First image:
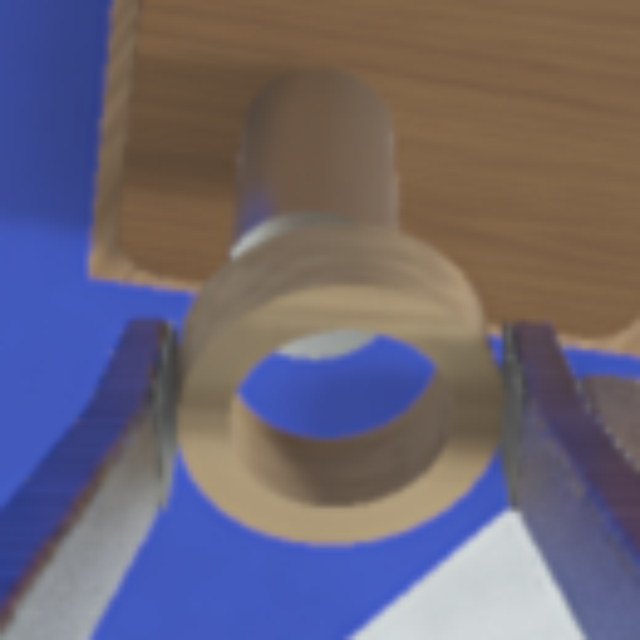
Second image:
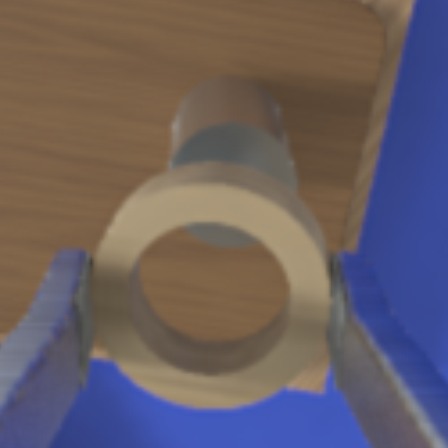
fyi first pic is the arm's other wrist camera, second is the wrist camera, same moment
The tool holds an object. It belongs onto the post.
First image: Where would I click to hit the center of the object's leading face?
(333, 355)

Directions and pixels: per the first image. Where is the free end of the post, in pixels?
(312, 287)

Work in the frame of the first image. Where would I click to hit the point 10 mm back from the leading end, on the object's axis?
(339, 405)

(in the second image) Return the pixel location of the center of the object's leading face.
(215, 270)

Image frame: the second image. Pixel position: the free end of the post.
(231, 186)

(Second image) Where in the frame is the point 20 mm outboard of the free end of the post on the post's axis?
(233, 219)

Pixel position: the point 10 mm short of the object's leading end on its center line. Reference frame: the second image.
(210, 292)

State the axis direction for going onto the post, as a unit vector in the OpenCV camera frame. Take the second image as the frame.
[0.00, -0.34, 0.94]

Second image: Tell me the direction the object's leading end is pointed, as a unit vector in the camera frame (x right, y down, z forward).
[0.08, -0.33, 0.94]

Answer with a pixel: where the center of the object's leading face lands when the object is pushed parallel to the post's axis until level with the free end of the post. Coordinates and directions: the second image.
(215, 221)

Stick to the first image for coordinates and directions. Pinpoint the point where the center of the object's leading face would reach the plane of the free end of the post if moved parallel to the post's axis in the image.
(334, 244)

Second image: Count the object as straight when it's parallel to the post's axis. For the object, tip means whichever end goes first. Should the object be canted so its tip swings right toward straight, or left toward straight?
Left

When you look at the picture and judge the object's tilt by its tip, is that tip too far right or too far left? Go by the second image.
The tip is too far right.

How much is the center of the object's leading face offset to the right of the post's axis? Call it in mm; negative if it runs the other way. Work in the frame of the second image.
-3.3

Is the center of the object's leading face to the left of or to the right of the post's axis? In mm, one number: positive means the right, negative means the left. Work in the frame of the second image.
-3.3

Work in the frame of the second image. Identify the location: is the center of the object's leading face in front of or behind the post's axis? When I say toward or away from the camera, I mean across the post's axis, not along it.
behind

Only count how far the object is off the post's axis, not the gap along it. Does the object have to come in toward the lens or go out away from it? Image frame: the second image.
in

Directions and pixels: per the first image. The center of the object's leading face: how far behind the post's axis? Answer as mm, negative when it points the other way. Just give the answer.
-7.1
